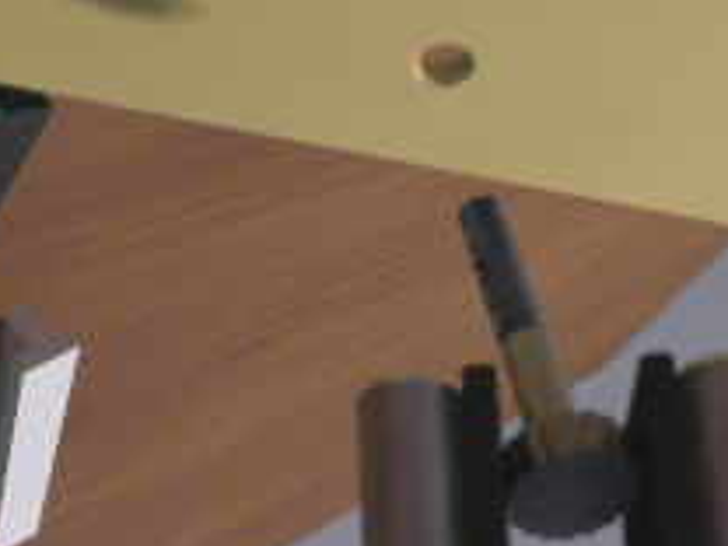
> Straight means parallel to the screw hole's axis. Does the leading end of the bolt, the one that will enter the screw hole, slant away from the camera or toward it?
away
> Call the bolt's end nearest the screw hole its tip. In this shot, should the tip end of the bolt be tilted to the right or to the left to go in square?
It should be tilted to the right.
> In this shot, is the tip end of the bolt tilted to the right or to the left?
It's tilted to the left.
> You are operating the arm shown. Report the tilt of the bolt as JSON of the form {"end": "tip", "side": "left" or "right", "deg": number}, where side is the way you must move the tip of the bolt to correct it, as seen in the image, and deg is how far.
{"end": "tip", "side": "right", "deg": 6}
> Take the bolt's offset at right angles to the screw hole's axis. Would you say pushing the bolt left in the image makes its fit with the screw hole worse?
No
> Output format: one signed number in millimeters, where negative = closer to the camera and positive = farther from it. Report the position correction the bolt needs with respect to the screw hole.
-3.7
